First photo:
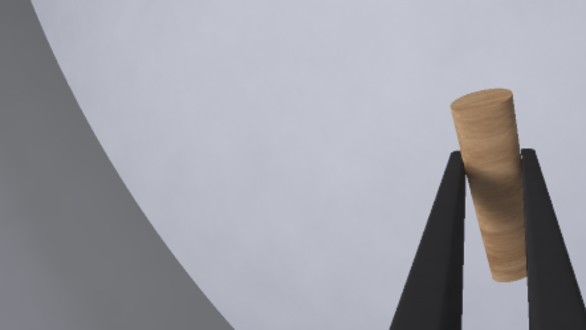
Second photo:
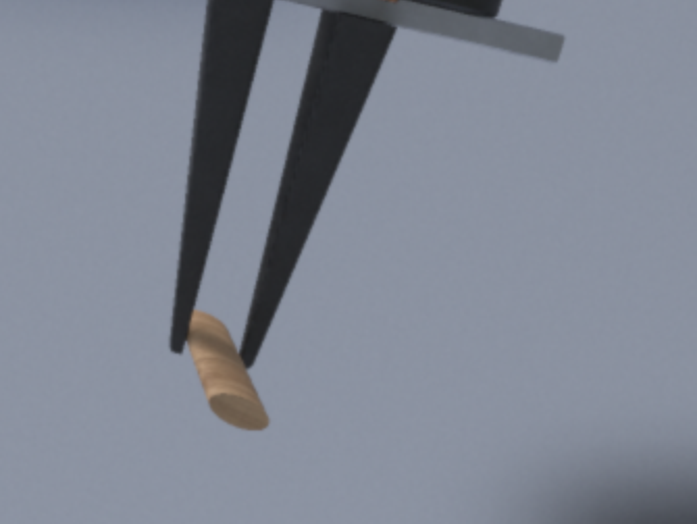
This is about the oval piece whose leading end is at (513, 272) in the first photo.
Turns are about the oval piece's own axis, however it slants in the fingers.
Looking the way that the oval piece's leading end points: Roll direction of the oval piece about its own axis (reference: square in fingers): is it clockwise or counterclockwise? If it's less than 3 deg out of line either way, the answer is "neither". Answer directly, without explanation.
Counterclockwise
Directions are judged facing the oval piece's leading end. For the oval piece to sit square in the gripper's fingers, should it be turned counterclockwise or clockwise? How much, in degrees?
Counterclockwise, 12 deg
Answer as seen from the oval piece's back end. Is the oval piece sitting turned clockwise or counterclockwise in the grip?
Counterclockwise
